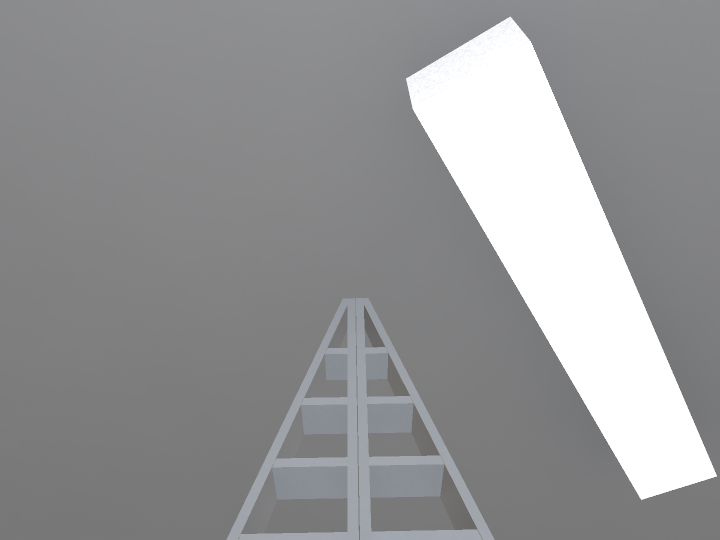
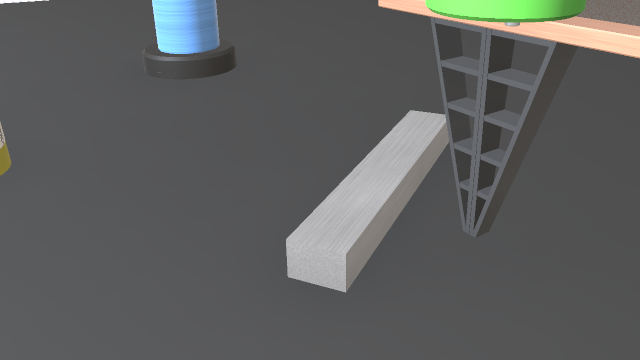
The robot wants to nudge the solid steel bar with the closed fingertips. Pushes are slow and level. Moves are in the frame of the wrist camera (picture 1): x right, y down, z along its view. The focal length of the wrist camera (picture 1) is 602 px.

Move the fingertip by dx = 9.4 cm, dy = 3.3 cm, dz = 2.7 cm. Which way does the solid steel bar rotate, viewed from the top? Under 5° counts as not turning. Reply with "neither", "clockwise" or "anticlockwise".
anticlockwise

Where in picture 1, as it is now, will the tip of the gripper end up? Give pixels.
(641, 404)

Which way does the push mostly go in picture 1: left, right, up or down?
right

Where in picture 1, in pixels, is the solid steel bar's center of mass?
(591, 315)

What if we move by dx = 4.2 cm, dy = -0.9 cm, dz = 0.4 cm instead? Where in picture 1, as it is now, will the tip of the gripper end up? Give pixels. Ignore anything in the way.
(501, 277)

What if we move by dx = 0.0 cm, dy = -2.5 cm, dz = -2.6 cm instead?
(355, 215)
